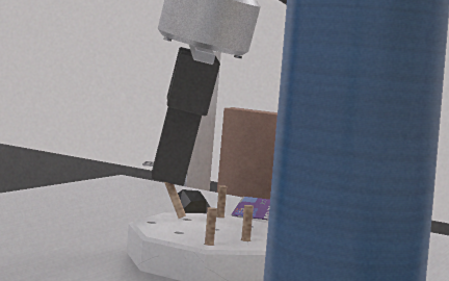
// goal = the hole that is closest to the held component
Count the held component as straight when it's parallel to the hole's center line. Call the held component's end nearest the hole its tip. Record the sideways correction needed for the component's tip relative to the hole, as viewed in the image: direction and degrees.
Left, 26°
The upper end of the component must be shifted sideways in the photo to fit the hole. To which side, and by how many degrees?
Right, 26°
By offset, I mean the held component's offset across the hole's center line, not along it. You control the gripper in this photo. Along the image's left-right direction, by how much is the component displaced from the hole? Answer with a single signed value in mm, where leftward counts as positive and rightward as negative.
+3.2 mm
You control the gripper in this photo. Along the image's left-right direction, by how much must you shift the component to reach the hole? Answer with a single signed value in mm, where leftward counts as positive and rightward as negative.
-3.2 mm
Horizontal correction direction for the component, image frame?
right
